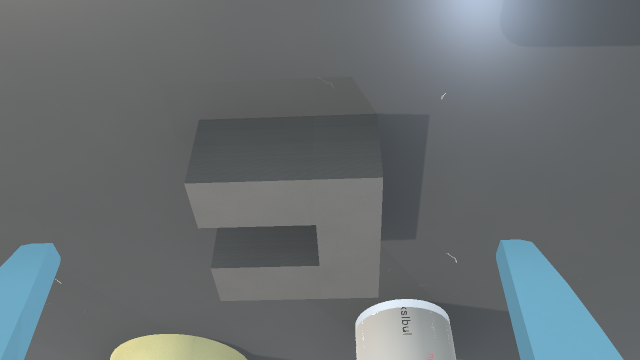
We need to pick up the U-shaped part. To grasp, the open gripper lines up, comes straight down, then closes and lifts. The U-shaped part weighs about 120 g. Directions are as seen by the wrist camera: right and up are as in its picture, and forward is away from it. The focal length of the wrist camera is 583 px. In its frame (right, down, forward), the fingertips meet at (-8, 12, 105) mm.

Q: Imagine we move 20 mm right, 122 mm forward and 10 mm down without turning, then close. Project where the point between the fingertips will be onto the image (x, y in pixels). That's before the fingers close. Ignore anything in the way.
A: (349, 237)

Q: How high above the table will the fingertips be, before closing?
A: 29 mm

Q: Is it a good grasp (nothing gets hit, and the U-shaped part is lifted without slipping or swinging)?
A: Yes
